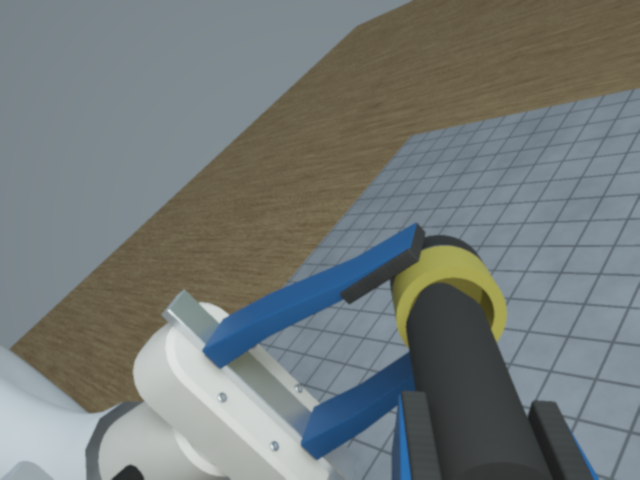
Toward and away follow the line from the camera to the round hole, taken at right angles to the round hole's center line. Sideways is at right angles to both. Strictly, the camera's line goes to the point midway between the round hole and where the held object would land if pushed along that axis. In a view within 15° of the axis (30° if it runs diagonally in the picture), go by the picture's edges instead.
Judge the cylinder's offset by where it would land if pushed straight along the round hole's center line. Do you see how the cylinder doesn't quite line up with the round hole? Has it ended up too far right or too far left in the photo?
It's ended up too far left.
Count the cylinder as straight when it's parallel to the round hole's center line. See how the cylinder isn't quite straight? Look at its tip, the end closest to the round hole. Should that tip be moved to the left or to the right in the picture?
Left
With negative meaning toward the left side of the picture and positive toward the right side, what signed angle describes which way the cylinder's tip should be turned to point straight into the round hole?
-2°
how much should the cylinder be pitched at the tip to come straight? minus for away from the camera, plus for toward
-5°
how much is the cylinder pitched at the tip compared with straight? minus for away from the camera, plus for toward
+5°
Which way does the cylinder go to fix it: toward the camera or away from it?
Away from the camera, 7.2 mm.
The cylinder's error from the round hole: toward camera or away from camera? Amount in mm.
Toward camera, 7.2 mm.
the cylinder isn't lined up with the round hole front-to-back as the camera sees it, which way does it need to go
back, away from the camera
